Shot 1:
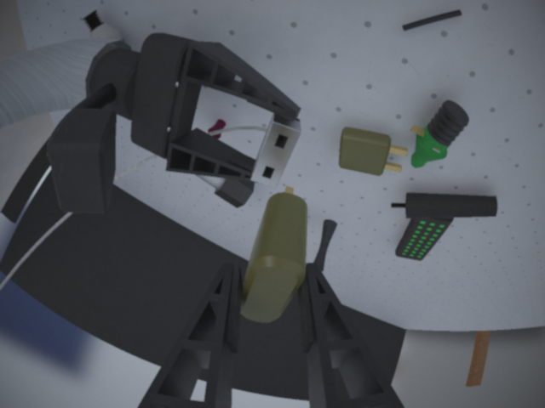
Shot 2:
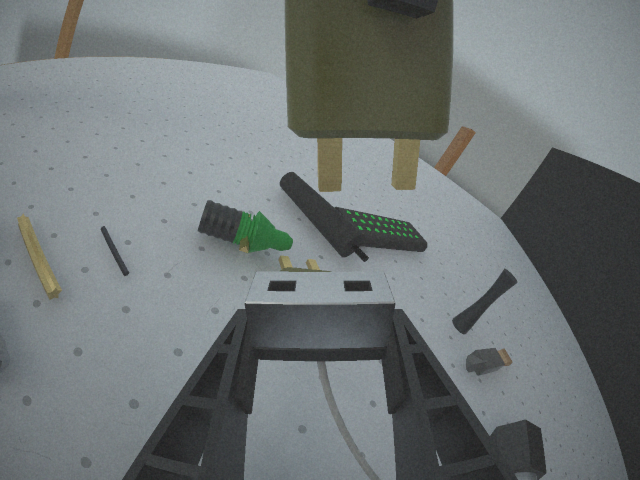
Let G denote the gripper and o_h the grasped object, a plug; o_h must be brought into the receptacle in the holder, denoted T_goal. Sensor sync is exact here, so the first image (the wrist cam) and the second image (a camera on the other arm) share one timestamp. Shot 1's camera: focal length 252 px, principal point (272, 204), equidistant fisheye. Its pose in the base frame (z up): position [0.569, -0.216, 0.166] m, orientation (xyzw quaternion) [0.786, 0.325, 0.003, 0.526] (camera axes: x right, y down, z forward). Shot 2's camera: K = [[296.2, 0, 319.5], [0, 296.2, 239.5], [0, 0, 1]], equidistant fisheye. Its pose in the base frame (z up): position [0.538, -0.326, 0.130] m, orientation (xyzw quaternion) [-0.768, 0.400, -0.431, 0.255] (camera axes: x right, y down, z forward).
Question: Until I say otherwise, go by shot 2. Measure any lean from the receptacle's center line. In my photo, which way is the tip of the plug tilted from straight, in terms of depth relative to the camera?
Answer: Away from the camera
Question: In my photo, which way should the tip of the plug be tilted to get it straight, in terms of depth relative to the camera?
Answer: Toward the camera
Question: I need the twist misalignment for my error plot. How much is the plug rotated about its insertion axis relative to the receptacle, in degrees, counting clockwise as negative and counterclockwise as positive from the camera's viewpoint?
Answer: 5°
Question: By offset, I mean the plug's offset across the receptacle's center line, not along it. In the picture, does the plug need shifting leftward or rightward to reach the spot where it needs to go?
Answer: It needs shifting leftward.
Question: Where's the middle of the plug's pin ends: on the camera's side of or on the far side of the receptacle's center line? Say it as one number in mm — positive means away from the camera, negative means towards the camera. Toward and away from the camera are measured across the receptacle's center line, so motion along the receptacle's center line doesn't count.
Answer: +11.8
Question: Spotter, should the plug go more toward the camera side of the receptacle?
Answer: Yes
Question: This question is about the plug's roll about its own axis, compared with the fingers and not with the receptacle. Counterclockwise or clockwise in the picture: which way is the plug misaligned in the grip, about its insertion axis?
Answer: clockwise
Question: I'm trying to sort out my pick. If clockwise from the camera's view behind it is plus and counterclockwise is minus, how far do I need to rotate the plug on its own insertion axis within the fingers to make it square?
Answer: -15°
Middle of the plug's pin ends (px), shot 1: (282, 207)
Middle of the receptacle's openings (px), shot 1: (274, 157)
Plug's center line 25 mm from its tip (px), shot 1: (276, 239)
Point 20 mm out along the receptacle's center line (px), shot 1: (272, 175)
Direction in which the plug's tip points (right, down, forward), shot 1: [0.13, -0.58, 0.81]
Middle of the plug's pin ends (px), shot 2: (367, 188)
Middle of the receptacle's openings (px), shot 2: (319, 285)
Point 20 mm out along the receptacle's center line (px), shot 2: (319, 221)
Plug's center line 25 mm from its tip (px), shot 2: (370, 101)
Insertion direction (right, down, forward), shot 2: [0.00, 0.91, 0.42]
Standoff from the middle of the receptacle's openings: 26.0 mm
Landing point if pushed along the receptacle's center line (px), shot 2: (362, 267)
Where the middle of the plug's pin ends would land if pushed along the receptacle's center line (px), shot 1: (283, 181)
